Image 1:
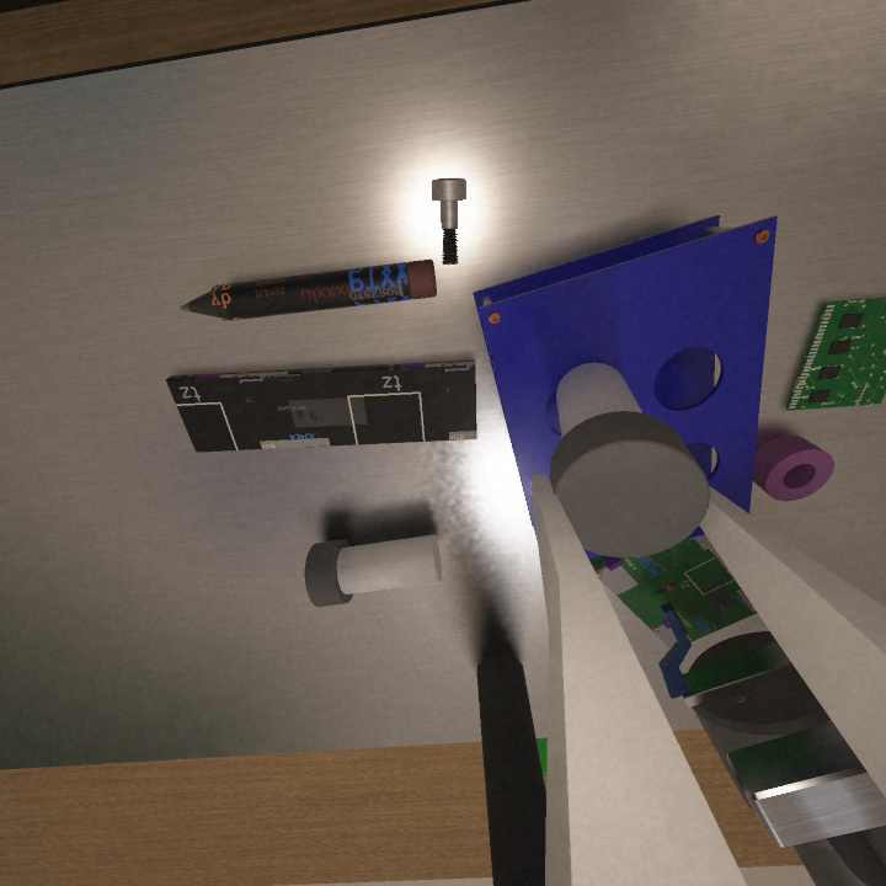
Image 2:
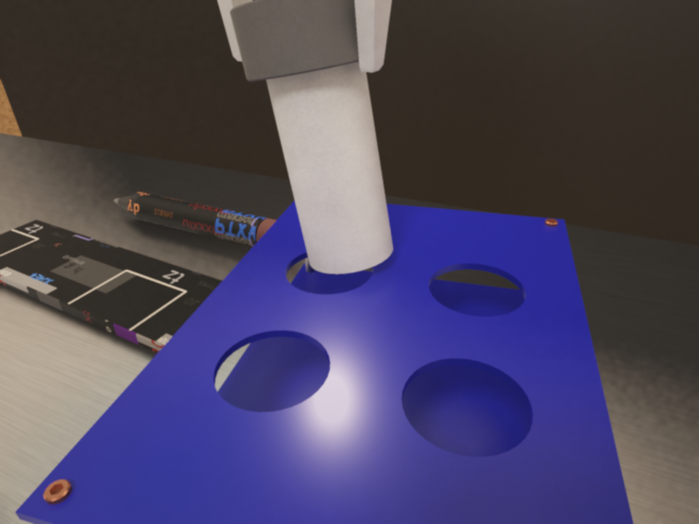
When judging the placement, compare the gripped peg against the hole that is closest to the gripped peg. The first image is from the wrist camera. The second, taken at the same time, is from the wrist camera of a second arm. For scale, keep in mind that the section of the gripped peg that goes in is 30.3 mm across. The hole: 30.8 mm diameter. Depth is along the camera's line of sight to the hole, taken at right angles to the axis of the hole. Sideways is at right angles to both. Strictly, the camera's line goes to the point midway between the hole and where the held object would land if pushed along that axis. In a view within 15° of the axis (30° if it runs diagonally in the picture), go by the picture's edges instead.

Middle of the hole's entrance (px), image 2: [329, 269]
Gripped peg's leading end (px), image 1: [590, 394]
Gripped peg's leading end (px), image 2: [351, 253]
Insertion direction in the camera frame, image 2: [0.03, 0.86, 0.52]
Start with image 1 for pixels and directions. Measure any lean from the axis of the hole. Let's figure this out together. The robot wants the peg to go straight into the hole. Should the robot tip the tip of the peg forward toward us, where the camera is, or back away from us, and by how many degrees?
Forward toward us, 7.1 degrees.
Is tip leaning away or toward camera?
away
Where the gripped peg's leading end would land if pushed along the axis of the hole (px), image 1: [588, 392]
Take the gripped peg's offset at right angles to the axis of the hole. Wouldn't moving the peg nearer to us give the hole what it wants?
No
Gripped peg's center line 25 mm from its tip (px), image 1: [598, 418]
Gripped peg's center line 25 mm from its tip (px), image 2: [338, 187]
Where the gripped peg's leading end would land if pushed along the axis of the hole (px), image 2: [351, 260]
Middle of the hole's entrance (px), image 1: [577, 409]
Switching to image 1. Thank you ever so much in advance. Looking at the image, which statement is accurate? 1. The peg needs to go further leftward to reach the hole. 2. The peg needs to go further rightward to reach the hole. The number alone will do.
1
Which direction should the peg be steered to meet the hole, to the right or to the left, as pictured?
It should be steered to the left.
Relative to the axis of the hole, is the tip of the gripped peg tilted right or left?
Right
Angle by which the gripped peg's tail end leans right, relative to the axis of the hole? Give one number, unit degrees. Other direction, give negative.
-7.8
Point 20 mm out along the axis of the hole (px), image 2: [326, 218]
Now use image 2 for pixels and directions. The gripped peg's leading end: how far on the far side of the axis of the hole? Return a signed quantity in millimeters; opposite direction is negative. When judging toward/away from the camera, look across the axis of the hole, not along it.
5.2
